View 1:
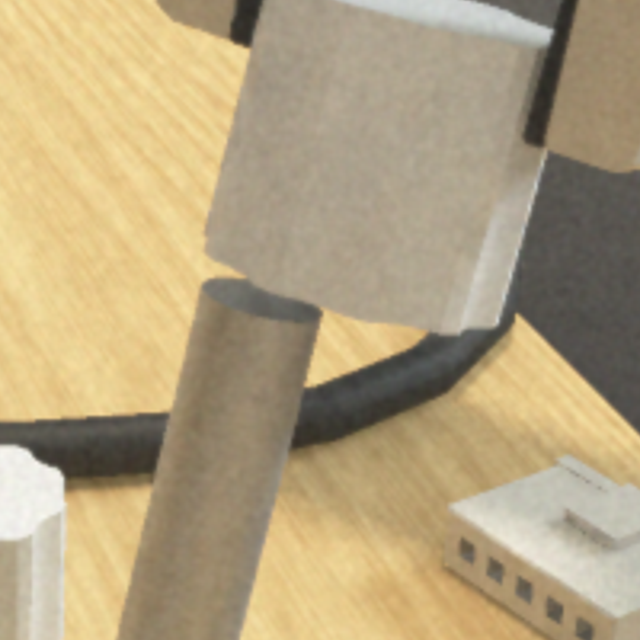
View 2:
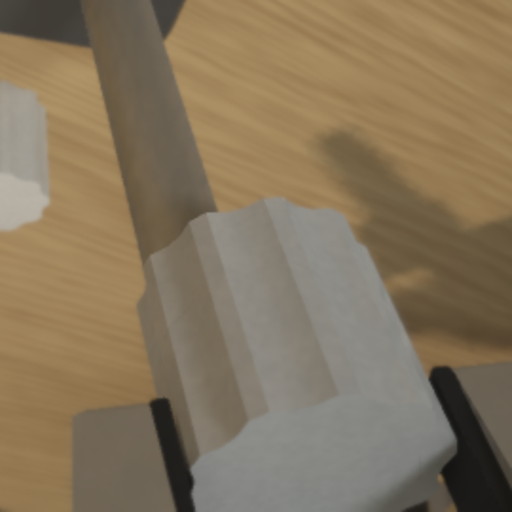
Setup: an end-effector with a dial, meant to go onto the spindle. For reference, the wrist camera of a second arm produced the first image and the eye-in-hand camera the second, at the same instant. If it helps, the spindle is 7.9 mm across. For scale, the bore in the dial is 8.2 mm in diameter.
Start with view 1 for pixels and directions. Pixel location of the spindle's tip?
[262, 299]
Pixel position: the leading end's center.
[349, 278]
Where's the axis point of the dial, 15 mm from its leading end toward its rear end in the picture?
[410, 50]
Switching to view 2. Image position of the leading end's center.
[251, 281]
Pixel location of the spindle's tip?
[194, 287]
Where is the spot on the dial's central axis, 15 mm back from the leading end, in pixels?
[305, 442]
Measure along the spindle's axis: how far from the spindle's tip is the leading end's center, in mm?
2.4 mm
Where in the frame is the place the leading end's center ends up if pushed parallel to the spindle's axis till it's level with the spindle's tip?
[243, 259]
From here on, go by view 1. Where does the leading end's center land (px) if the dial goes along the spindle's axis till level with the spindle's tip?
[339, 314]
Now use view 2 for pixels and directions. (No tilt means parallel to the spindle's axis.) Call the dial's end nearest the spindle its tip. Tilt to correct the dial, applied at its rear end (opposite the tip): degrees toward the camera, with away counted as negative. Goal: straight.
-2°
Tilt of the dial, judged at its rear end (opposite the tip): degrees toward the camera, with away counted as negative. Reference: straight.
2°
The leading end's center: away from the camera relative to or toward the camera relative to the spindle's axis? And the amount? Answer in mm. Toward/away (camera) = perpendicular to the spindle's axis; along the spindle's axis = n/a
Toward, 2.0 mm
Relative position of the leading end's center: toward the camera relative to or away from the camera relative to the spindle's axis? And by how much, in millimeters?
Toward, 2.0 mm
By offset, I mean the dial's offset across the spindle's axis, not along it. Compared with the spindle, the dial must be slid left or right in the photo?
Left
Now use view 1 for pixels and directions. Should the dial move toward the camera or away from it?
toward
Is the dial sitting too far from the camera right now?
Yes
